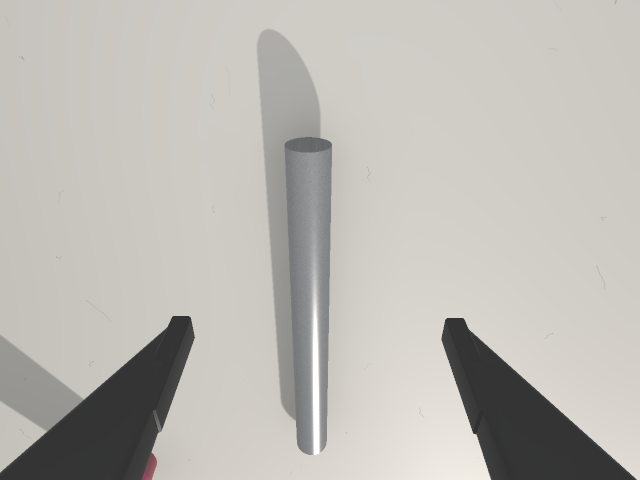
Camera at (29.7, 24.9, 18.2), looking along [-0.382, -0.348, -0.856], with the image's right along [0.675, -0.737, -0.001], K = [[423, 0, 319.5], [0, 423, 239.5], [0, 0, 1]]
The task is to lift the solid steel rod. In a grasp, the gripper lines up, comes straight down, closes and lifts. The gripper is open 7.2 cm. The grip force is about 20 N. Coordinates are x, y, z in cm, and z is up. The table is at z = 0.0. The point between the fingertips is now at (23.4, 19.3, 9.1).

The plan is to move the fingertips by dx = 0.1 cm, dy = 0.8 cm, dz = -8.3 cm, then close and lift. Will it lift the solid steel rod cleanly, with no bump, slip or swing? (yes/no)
no

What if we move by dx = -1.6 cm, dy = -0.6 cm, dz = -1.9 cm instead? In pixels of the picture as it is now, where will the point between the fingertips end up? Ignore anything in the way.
(299, 324)

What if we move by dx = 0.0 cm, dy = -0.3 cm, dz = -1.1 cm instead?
(325, 307)
